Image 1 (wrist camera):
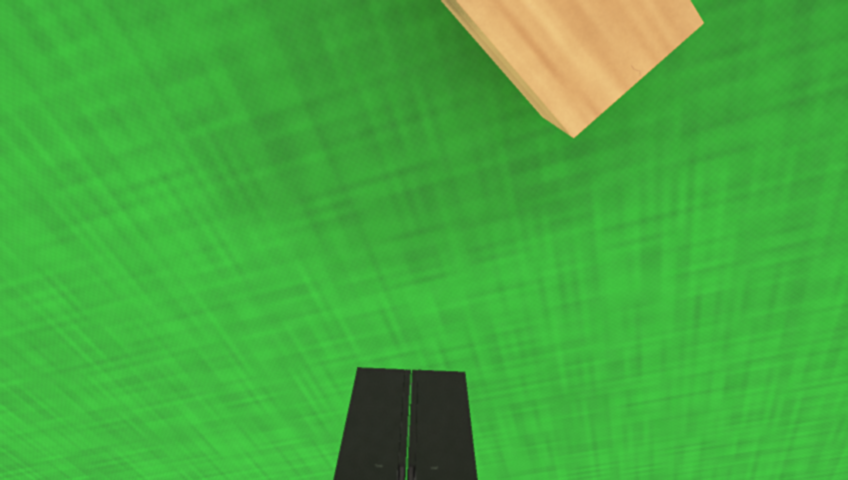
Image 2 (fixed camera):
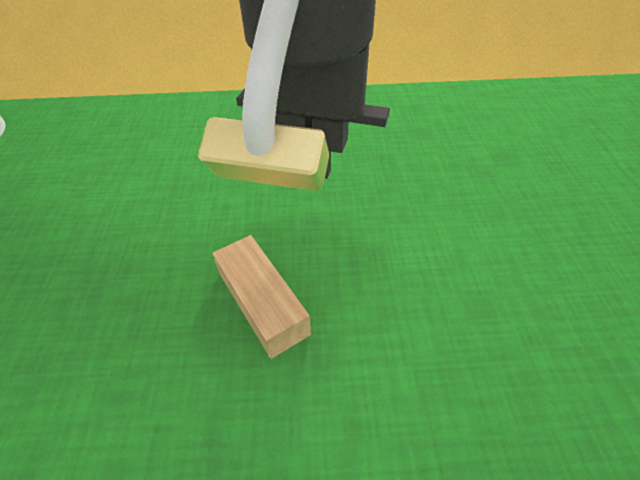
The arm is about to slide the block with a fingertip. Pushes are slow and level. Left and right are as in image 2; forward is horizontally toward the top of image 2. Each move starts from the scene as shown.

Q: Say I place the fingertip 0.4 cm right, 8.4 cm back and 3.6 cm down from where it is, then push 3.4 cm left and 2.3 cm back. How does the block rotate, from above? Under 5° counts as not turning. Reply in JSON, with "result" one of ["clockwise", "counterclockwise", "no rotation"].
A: {"result": "clockwise"}

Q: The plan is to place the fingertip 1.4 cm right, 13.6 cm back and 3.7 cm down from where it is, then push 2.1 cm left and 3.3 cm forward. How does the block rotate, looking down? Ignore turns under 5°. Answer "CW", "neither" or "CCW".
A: neither

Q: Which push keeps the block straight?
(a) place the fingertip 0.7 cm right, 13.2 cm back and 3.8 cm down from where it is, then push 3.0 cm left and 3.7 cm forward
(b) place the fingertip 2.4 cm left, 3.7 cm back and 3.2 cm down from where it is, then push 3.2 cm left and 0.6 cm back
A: (a)
